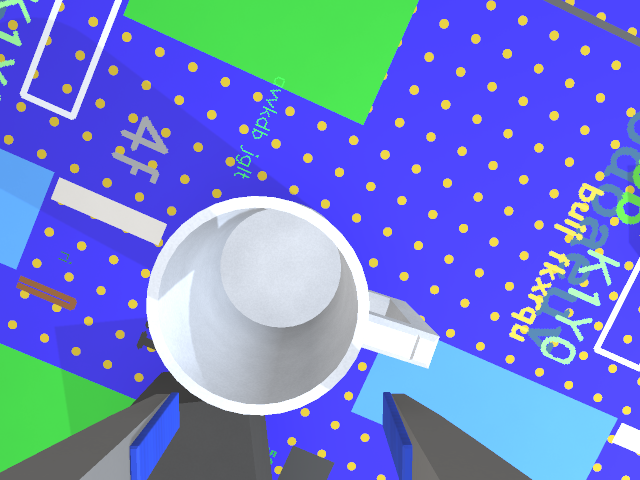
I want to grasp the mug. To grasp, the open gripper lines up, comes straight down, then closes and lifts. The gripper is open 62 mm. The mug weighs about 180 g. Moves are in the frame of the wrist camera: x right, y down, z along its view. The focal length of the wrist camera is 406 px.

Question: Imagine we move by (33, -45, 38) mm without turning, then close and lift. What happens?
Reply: It's held firmly, and lifts cleanly.
